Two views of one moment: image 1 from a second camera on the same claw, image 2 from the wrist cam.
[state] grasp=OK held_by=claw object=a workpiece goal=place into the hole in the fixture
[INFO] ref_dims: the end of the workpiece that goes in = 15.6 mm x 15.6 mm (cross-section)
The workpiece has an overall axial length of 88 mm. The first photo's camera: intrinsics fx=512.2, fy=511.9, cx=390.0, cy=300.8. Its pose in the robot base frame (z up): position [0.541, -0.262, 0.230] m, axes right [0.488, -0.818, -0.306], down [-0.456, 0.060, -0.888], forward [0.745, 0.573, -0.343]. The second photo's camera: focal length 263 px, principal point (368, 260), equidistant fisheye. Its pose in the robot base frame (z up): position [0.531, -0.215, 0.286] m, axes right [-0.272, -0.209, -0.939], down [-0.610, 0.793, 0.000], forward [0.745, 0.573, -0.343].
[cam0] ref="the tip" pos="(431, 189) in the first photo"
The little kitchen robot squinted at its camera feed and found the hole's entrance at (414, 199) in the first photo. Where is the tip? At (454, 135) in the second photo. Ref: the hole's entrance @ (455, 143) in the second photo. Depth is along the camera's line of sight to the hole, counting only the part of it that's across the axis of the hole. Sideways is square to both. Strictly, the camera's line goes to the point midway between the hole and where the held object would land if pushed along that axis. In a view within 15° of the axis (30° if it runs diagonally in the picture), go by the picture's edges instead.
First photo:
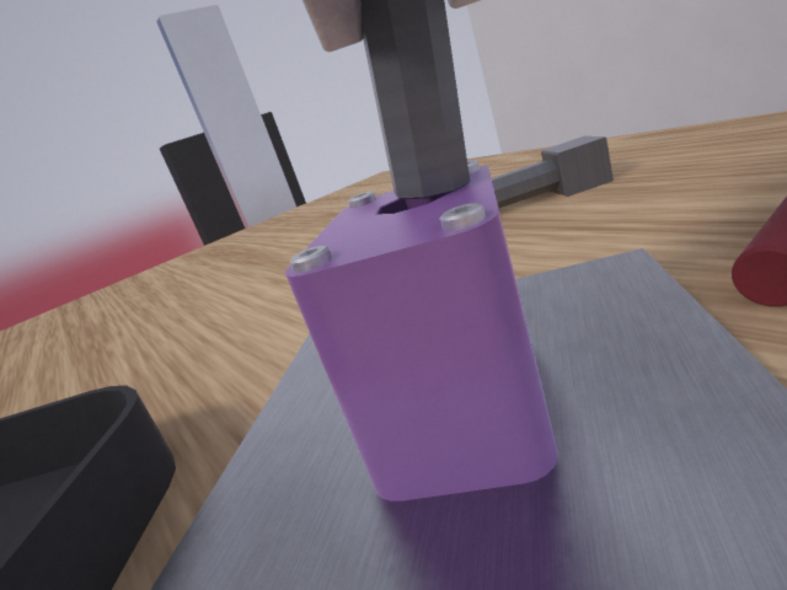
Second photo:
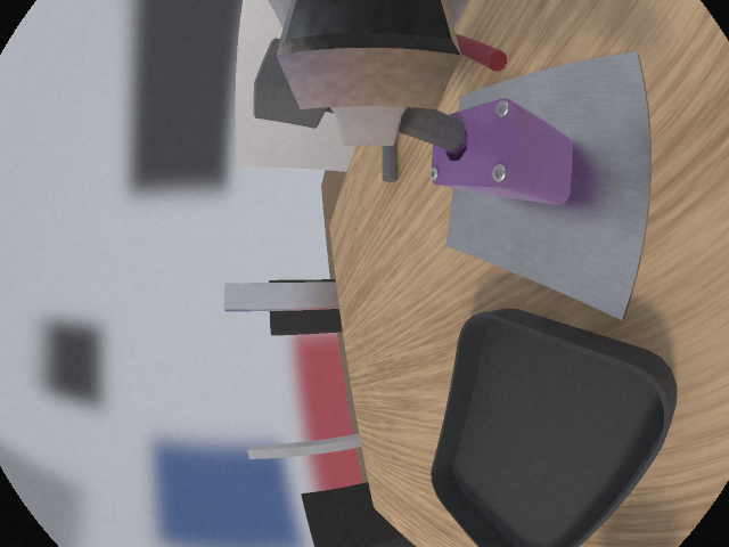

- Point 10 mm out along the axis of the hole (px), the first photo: (400, 154)
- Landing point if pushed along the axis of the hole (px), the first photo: (432, 193)
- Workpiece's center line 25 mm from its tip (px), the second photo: (409, 116)
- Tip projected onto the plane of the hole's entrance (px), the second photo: (455, 135)
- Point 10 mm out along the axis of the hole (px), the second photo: (438, 138)
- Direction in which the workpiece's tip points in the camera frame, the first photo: [0.20, 0.90, 0.38]

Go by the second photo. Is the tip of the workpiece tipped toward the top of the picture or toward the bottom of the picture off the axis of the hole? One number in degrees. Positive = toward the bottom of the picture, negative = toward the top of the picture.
6

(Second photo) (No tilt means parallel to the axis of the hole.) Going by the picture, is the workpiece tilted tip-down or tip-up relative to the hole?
tip-down
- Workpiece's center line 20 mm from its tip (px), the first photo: (414, 90)
